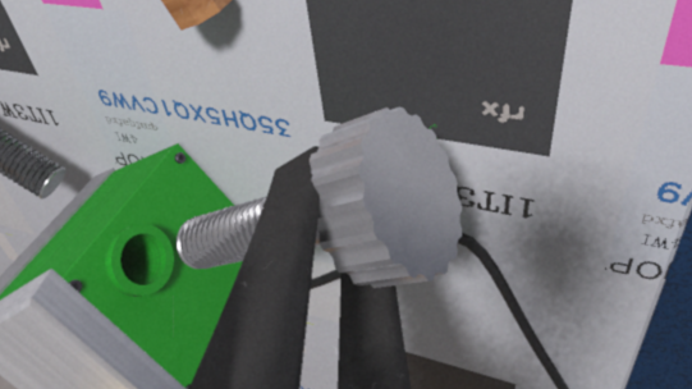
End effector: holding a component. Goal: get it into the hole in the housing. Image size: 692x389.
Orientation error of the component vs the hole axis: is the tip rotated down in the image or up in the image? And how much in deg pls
0°
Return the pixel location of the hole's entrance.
(143, 258)
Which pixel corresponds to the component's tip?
(197, 243)
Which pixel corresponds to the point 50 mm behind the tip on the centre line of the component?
(288, 221)
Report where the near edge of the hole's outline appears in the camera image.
(120, 264)
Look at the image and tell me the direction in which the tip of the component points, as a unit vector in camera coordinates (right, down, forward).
[-0.73, 0.30, 0.61]
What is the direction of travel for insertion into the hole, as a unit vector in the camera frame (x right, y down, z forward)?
[-0.73, 0.30, 0.61]
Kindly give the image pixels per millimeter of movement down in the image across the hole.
2.4
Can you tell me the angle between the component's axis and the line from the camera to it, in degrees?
36°
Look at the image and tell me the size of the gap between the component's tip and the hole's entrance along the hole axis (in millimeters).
39 mm
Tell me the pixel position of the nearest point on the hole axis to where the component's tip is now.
(199, 245)
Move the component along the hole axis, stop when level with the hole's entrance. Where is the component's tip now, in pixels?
(142, 256)
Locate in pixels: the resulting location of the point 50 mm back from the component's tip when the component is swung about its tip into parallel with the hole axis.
(288, 221)
